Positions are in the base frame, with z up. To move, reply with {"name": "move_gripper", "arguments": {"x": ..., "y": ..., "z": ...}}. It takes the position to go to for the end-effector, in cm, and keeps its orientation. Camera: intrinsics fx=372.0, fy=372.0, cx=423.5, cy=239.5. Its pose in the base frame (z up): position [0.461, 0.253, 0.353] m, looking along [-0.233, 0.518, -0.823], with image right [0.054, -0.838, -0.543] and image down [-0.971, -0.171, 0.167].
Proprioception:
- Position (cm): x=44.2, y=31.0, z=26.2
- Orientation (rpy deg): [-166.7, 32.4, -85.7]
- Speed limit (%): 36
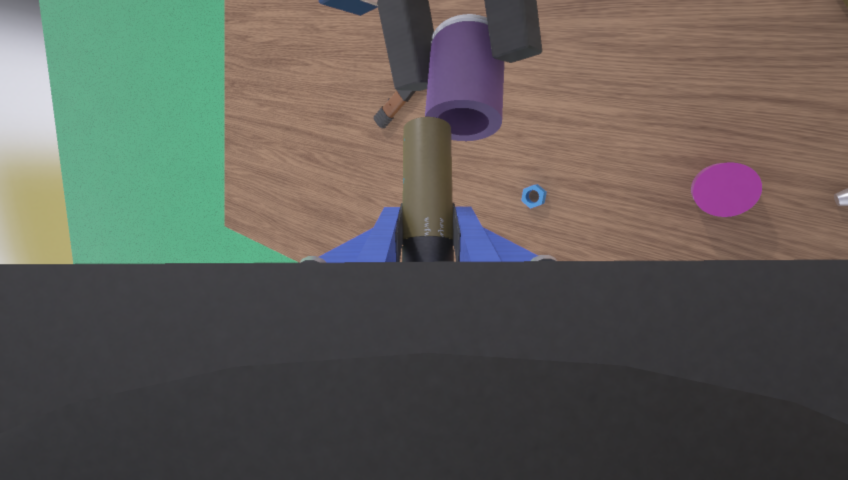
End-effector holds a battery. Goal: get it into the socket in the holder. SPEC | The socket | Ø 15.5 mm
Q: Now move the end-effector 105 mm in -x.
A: {"name": "move_gripper", "arguments": {"x": 33.7, "y": 31.0, "z": 26.2}}
